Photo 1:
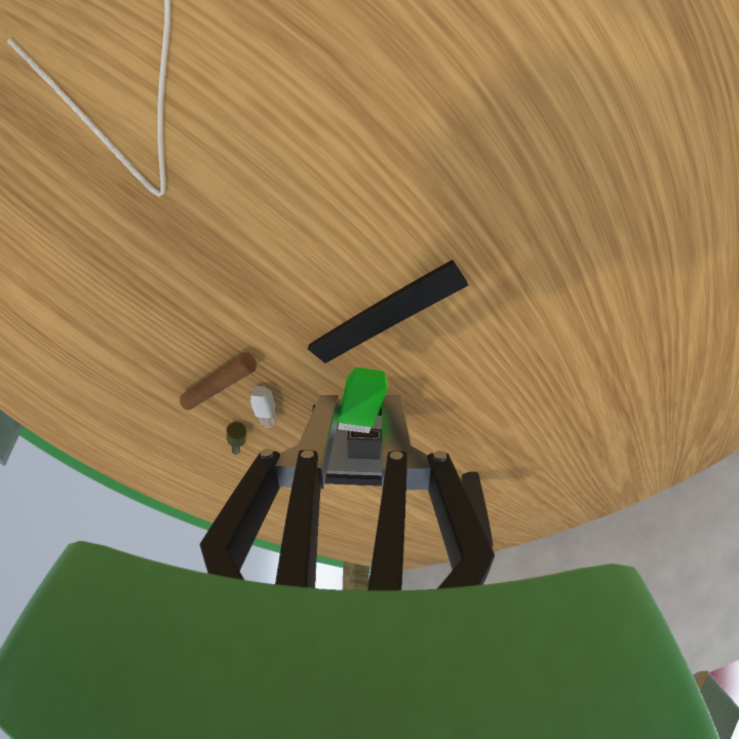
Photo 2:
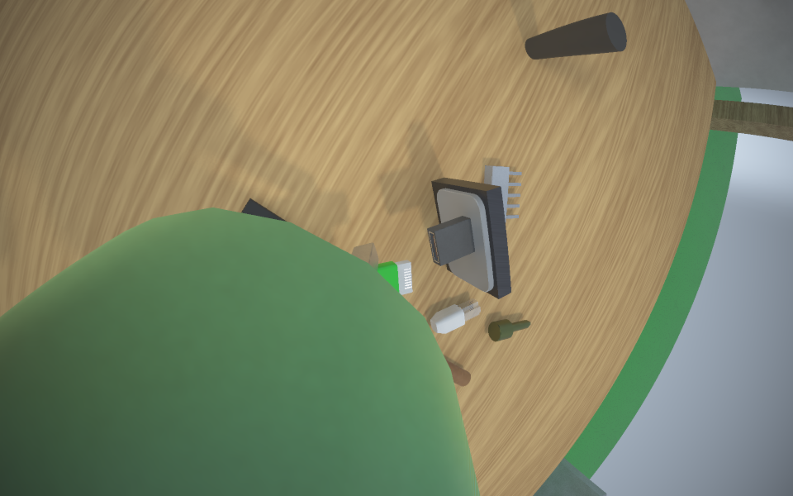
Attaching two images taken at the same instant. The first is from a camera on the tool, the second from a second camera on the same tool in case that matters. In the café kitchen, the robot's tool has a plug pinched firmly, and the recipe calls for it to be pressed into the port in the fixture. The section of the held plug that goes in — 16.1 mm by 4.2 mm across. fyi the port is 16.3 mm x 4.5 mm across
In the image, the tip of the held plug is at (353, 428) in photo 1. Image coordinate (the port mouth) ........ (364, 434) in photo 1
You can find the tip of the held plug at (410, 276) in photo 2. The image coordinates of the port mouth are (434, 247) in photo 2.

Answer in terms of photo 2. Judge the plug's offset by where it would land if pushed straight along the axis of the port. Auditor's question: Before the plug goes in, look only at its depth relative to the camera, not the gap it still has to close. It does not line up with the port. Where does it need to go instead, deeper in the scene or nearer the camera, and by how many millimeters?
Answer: Deeper in the scene, 6 mm
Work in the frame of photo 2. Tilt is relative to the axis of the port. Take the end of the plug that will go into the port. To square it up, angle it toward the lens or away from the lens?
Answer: Toward the lens
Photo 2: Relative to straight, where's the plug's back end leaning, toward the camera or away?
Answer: It's leaning toward the camera.
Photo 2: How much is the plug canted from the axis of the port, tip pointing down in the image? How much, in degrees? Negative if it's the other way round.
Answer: 8
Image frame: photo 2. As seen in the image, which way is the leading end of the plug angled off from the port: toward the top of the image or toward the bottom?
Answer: bottom
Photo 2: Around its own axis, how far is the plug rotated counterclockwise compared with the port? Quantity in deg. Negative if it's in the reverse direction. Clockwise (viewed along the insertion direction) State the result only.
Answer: 0
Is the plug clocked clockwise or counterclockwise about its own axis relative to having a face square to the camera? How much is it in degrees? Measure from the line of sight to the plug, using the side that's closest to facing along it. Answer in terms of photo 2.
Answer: Clockwise, 24°
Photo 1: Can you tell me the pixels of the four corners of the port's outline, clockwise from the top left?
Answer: (350, 430), (378, 431), (378, 438), (350, 437)
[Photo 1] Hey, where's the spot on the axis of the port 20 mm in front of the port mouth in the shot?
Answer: (365, 414)
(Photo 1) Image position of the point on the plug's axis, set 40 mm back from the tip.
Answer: (368, 378)
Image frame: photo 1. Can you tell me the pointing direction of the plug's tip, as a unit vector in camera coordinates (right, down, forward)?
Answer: [-0.22, 0.66, 0.72]
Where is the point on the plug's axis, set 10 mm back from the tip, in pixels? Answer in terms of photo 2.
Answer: (391, 280)
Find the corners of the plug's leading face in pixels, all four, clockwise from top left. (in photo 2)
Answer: (407, 259), (411, 262), (412, 292), (409, 289)
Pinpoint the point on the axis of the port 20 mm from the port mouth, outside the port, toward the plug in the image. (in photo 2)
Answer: (400, 260)
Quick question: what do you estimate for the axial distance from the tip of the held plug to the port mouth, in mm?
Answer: 20 mm
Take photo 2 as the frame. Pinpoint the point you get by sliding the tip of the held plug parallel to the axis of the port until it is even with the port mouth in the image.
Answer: (444, 261)
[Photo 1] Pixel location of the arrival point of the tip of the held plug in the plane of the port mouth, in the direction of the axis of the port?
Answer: (354, 447)
